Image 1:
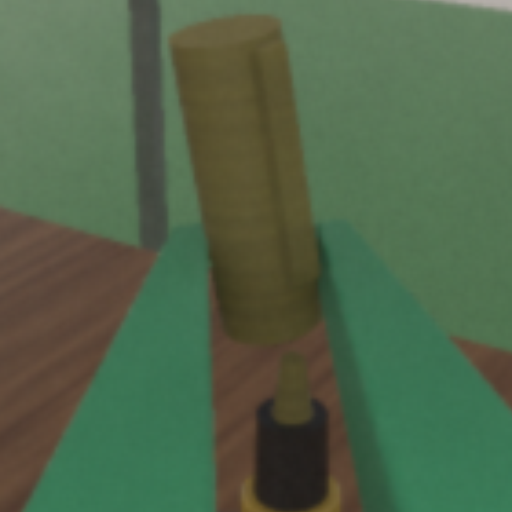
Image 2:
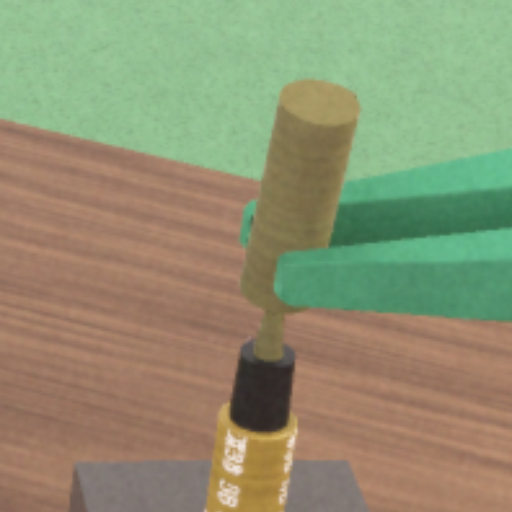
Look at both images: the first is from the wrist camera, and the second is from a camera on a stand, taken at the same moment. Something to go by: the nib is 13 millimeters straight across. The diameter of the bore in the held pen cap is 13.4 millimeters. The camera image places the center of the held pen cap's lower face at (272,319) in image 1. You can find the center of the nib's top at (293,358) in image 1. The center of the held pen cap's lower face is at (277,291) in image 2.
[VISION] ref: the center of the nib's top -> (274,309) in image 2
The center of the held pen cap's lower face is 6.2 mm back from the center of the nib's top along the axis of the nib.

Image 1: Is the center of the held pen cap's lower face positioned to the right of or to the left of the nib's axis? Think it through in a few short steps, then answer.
Lower end at (272,319), nib at (293,358)
Gap along the axis ≈ 6.2 mm
Pushed straight on, it lands at (272,354)
Its miss has a component of 20.5 px left
Scale that way ≈ 6.35 px/mm
Offset = 20.5 / 6.35 = 3.2 mm
Answer: Left
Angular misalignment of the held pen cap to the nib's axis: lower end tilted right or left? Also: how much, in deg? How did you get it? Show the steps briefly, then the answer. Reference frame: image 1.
Lower end at (272,319)
30 mm back along its center line: (242,140)
If it were straight, that would be at (272,137)
The difference has a component of 29.9 px left
At about 6.92 px/mm, that's 29.9 / 6.92 = 4.3 mm
Its upper end leans asin(4.3 / 30) = 8° that way, so its lower end points right
Answer: Right, 8 degrees
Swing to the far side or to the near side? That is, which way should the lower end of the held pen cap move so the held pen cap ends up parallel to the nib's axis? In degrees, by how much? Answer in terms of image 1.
Near side, 1 degree
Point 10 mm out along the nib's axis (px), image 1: (293,302)
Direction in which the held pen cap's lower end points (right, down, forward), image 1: [0.16, 0.91, 0.38]
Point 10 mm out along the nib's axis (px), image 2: (280,267)
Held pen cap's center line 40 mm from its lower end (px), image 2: (313,130)
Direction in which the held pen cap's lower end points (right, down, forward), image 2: [-0.16, 0.78, 0.61]
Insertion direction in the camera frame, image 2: [-0.11, 0.86, 0.50]
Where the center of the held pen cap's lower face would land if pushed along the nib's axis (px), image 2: (273,317)
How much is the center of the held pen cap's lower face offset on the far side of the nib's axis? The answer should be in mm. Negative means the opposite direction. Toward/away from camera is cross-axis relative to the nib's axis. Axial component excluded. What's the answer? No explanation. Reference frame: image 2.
-3.4
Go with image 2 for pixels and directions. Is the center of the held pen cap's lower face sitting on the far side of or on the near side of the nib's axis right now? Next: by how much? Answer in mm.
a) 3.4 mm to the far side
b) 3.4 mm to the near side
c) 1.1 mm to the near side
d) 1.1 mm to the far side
b
